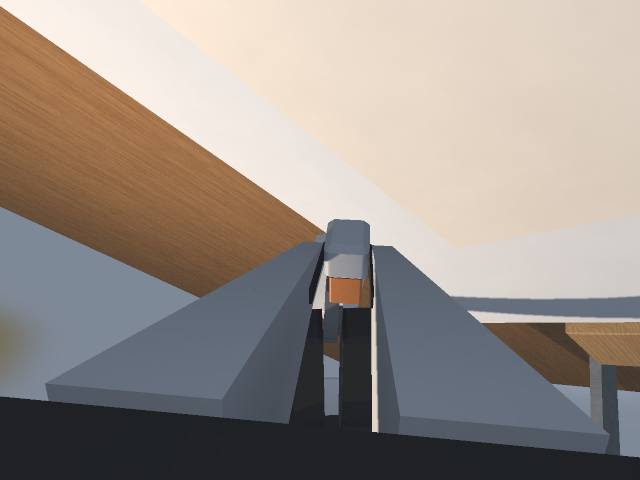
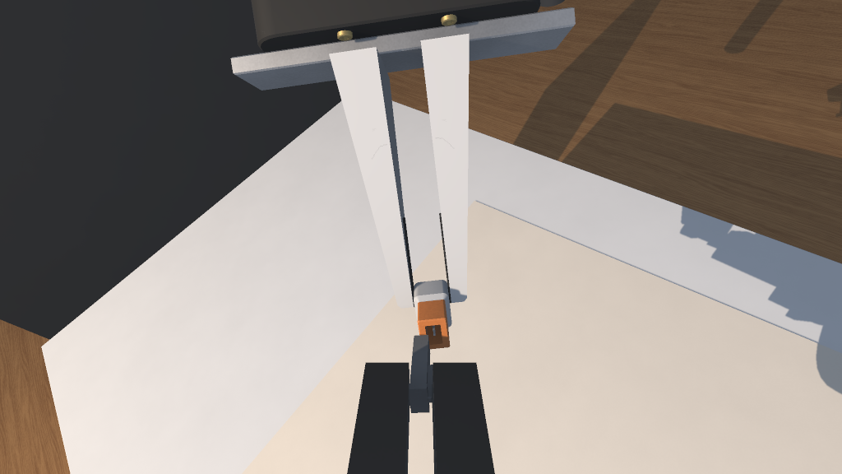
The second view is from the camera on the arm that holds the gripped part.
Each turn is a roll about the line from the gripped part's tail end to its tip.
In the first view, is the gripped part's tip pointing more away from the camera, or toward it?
Toward
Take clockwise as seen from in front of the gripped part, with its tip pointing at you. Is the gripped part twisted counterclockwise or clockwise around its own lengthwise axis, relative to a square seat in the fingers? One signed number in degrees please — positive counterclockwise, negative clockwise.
-5
